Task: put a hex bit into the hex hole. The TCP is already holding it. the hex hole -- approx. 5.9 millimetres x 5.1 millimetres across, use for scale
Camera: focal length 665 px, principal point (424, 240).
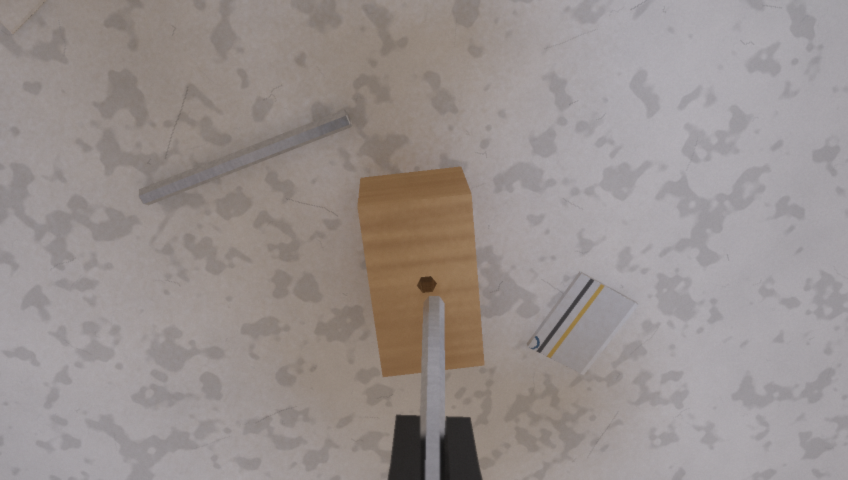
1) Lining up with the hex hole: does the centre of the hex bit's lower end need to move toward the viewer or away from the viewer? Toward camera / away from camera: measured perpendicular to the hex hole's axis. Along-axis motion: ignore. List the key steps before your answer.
Tip at (433, 301), hex hole at (426, 284)
Gap along the axis ≈ 15.7 mm
Pushed straight in, it lands at (430, 275)
Its miss has a component of 8.1 px toward the viewer
Scale that way ≈ 3.15 px/mm
Offset = 8.1 / 3.15 = 2.6 mm
=> Away
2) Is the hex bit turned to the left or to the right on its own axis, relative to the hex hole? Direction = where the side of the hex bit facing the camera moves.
Right
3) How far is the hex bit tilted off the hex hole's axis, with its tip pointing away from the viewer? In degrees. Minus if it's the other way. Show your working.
Tip at (433, 301)
50 mm back along its center line: (431, 468)
If it were straight, that would be at (451, 424)
The difference has a component of 46.8 px away from the viewer
At about 4.04 px/mm, that's 46.8 / 4.04 = 11.6 mm
Its tail end leans asin(11.6 / 50) = 13° that way, so its tip points toward the viewer
=> -13
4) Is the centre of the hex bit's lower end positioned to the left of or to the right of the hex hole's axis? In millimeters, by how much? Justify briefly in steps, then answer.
Tip at (433, 301), hex hole at (426, 284)
Gap along the axis ≈ 15.7 mm
Pushed straight in, it lands at (430, 275)
Its miss has a component of 4.4 px to the right
Scale that way ≈ 3.51 px/mm
Offset = 4.4 / 3.51 = 1.3 mm
=> 1.3 mm right
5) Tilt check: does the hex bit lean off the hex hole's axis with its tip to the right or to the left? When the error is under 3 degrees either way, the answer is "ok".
Right
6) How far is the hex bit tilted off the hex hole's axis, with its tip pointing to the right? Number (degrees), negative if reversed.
6
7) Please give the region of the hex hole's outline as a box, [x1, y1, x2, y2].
[417, 276, 436, 292]
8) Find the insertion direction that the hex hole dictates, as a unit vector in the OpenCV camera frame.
[-0.06, -0.39, 0.92]
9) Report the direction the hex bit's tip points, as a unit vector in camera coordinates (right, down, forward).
[0.02, -0.60, 0.80]
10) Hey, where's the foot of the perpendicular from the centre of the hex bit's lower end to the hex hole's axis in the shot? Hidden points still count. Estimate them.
(430, 311)
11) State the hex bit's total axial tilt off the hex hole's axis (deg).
15
